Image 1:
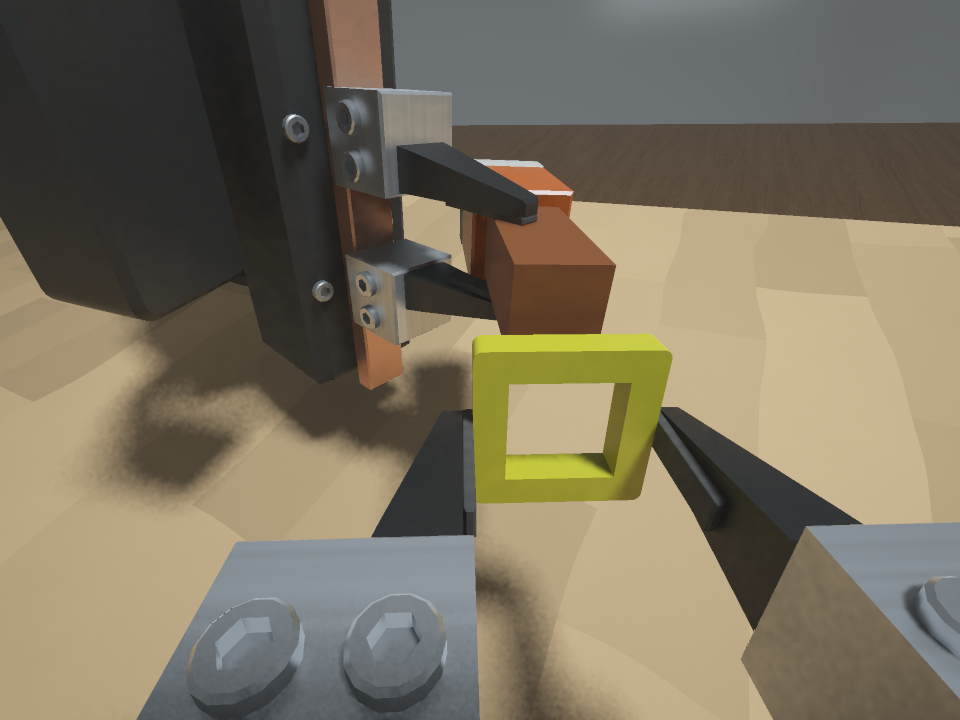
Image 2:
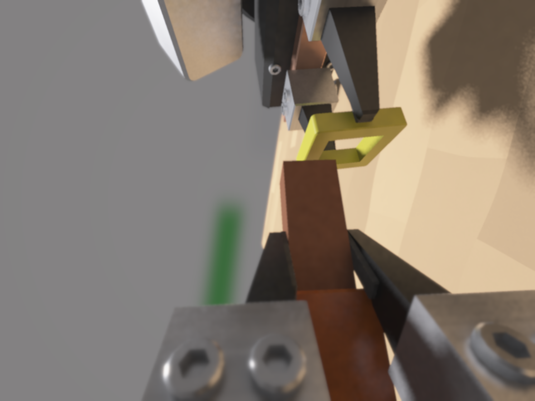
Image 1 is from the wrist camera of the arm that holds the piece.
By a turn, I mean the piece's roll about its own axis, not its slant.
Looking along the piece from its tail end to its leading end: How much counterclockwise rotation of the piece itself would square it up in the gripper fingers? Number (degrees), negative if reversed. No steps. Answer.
0
